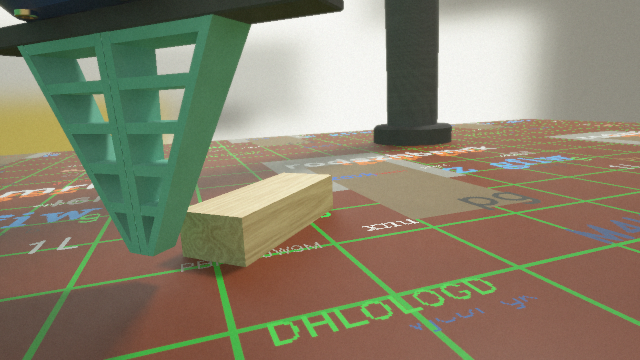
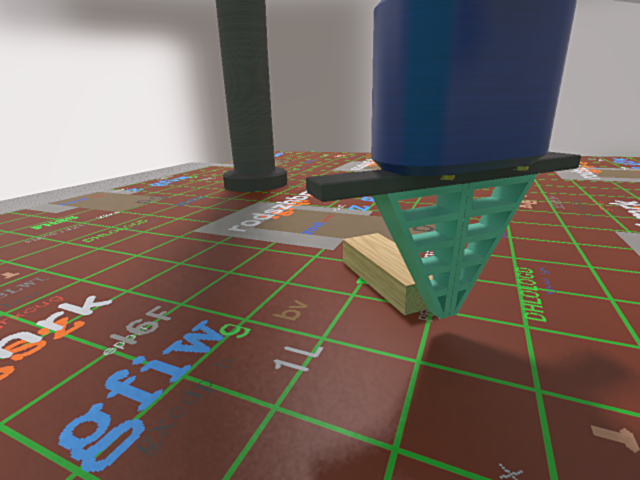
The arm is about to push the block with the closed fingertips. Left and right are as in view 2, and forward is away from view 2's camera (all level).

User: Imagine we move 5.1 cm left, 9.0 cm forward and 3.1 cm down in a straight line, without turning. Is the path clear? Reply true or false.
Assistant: false
